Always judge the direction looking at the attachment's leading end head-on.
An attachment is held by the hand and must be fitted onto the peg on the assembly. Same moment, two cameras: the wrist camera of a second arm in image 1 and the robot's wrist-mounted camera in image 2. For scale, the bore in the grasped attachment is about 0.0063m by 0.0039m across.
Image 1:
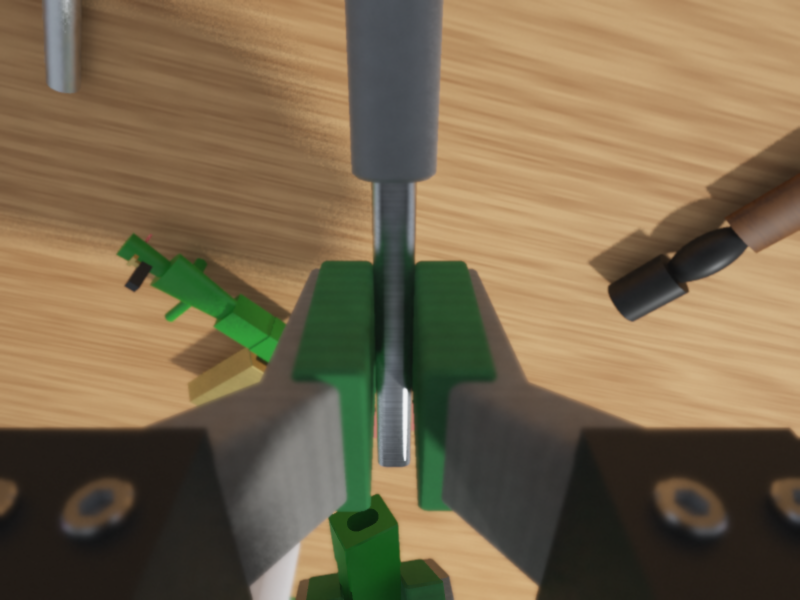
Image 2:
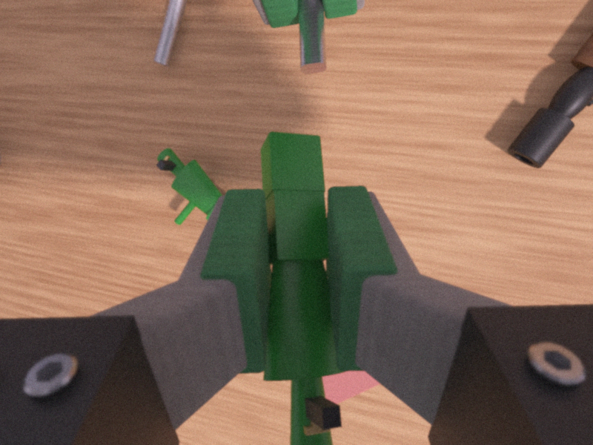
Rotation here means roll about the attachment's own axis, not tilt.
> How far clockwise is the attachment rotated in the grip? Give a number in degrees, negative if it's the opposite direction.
-18
